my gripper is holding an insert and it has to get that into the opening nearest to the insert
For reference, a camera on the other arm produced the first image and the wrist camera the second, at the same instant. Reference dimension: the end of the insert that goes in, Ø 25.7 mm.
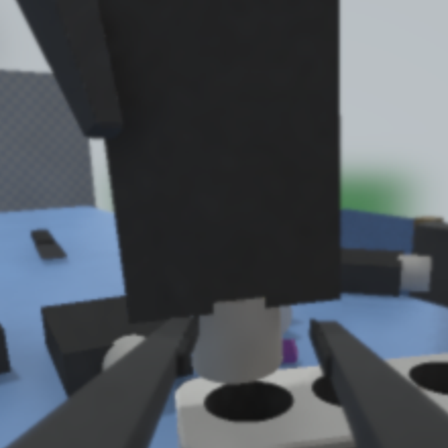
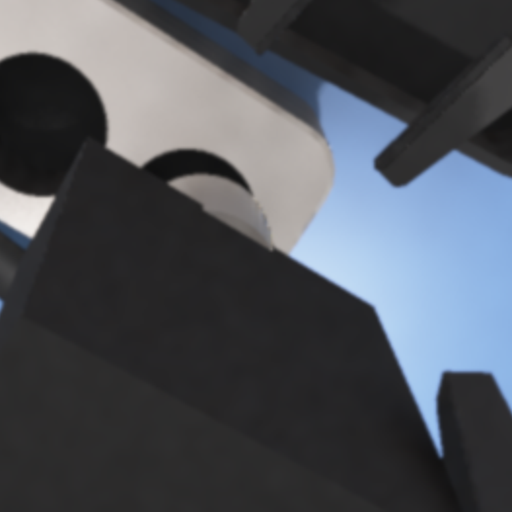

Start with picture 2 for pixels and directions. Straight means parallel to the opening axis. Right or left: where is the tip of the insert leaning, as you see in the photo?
left
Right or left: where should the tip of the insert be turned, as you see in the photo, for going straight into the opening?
right
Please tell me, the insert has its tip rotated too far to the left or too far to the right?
Too far to the left.
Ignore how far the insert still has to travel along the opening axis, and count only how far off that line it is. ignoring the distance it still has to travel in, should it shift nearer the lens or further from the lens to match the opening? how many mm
nearer the lens, 0.9 mm
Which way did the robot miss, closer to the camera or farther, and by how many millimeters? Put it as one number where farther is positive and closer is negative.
+0.9 mm
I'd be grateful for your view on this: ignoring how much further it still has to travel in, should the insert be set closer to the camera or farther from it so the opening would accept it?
closer
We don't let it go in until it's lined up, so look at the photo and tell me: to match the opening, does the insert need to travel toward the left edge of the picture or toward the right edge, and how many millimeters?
Toward the left edge, 2.9 mm
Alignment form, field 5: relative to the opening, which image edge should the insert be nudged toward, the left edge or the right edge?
Left edge
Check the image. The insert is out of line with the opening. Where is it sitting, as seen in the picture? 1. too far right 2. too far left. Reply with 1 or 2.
1
